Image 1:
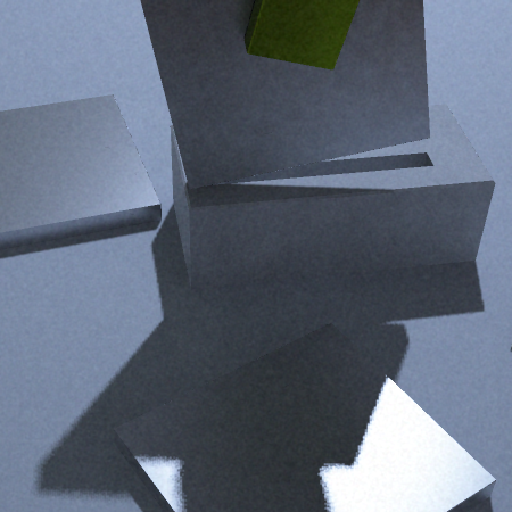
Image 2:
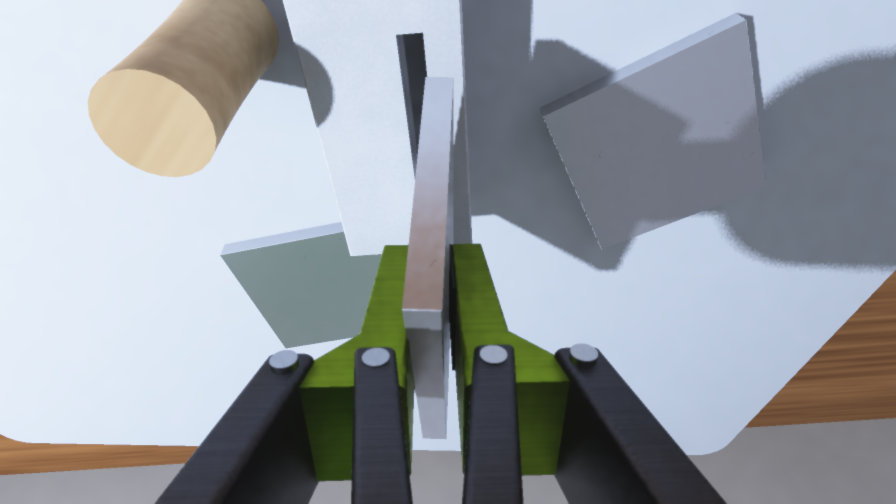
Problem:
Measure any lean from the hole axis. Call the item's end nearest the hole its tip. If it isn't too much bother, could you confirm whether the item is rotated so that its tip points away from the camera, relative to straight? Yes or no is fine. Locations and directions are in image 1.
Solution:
No
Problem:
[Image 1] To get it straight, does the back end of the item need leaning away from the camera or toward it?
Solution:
Toward the camera
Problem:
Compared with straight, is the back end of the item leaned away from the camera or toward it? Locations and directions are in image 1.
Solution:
Away from the camera
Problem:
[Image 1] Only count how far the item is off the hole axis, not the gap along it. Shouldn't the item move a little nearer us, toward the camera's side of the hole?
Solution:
No
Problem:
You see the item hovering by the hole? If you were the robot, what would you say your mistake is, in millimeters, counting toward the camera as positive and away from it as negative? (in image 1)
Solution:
+6.4 mm
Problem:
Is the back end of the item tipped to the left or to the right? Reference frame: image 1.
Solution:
left
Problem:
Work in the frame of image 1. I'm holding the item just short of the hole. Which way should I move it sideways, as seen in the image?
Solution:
Right.
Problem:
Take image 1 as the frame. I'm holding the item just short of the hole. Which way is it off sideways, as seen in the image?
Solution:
Left.
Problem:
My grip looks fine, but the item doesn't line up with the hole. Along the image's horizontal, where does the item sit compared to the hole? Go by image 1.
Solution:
To the left of it.
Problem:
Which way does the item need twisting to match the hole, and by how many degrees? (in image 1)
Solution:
Counterclockwise, 3°
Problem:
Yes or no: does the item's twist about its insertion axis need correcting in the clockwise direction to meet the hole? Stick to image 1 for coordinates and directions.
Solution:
No
